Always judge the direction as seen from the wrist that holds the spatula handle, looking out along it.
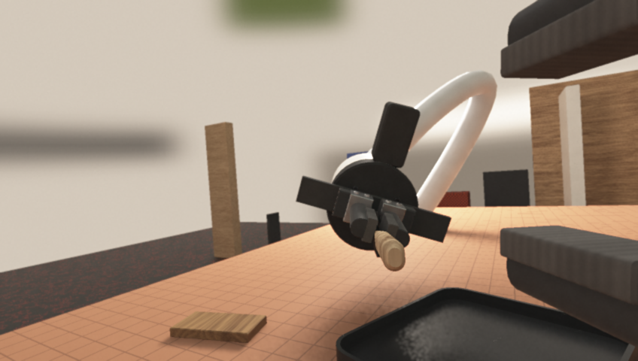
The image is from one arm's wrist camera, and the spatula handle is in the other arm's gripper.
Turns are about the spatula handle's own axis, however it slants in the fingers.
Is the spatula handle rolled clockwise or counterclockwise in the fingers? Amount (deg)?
Clockwise, 19°
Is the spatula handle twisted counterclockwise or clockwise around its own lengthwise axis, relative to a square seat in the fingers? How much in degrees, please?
Clockwise, 19°
